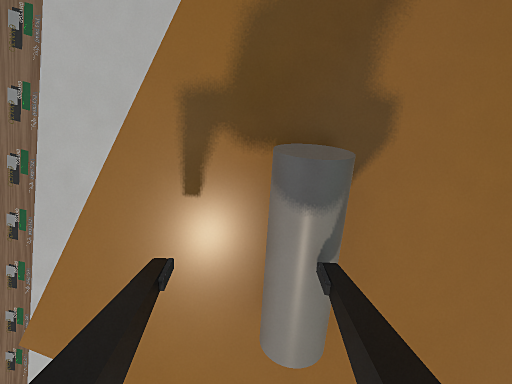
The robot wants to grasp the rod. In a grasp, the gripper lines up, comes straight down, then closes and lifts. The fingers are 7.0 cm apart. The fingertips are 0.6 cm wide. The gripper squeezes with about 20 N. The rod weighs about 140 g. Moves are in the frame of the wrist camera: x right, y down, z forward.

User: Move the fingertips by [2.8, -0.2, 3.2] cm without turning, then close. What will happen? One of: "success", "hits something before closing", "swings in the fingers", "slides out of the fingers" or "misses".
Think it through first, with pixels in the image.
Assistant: Open fingertips: [235, 246] and [352, 249]
Their height above the table: 1.2 cm
Way in: clear.
The fingers overlap it by 2.9 cm from their tips.
Width at the pads: 4.0 cm
Once gripped, the pads press on it head-on.
Weight: about 140 g
Center of mass: [301, 256], 0.1 cm horizontally from the middle of where it's gripped
The pads can hold that.
Answer: success

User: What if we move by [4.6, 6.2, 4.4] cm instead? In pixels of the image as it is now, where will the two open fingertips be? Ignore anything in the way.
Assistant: [264, 343] and [373, 345]

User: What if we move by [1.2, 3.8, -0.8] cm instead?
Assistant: [195, 350] and [345, 353]

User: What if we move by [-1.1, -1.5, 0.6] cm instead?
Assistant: [155, 230] and [292, 234]
